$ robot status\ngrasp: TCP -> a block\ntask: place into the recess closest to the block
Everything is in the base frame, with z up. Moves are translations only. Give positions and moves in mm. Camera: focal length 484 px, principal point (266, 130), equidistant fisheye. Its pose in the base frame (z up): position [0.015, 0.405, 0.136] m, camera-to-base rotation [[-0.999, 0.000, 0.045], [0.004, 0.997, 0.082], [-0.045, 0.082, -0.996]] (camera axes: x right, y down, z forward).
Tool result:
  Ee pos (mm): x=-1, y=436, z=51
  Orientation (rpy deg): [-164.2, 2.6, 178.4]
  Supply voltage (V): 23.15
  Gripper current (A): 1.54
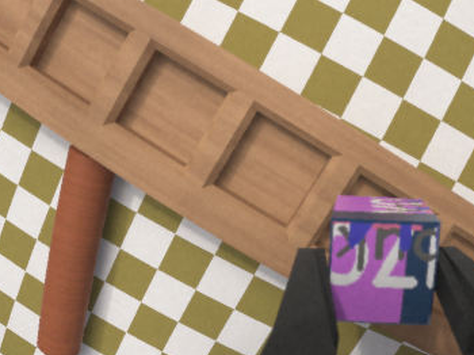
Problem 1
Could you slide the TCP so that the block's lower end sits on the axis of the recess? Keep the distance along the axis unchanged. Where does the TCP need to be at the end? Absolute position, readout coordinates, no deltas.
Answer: x=-1, y=437, z=51
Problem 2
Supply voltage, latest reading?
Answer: 23.15 V
